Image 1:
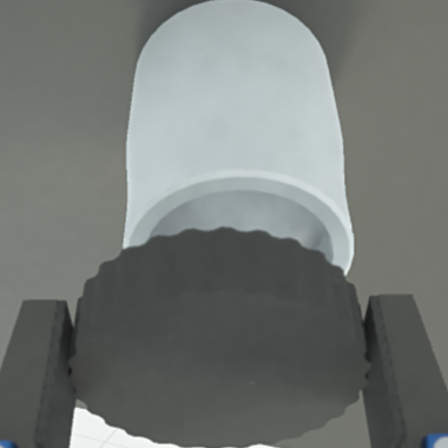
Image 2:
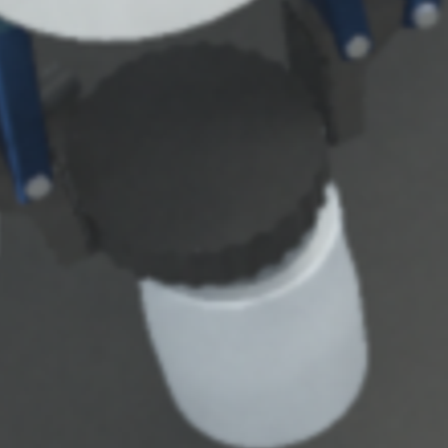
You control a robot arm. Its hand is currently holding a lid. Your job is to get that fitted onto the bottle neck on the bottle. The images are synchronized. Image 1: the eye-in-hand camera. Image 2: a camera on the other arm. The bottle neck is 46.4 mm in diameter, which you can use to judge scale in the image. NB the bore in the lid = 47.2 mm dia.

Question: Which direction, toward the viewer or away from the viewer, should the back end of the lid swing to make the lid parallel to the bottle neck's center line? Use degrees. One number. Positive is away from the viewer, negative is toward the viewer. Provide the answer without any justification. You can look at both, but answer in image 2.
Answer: 2
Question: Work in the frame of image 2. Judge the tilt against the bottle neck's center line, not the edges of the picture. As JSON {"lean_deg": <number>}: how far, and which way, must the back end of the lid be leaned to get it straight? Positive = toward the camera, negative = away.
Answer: {"lean_deg": -2}
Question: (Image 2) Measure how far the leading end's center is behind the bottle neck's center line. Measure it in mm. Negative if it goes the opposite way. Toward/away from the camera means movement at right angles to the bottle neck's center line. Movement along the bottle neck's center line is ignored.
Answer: -1
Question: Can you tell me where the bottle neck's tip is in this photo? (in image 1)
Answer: (238, 260)
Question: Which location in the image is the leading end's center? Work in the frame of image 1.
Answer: (218, 322)
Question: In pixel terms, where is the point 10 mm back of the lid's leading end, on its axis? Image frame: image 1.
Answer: (219, 368)
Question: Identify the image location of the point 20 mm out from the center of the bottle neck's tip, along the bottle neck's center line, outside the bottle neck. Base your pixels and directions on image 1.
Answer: (241, 341)
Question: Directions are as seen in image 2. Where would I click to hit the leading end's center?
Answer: (203, 181)
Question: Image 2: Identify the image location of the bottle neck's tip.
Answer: (232, 215)
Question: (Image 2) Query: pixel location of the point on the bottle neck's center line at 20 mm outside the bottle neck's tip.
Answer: (217, 157)
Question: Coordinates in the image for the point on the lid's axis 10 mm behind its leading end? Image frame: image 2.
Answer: (196, 152)
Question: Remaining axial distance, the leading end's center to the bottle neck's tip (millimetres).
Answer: 15 mm
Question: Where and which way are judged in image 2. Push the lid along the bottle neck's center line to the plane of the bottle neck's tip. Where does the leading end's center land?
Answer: (215, 225)
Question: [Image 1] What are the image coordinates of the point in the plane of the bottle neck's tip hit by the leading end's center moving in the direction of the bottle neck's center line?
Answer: (217, 262)
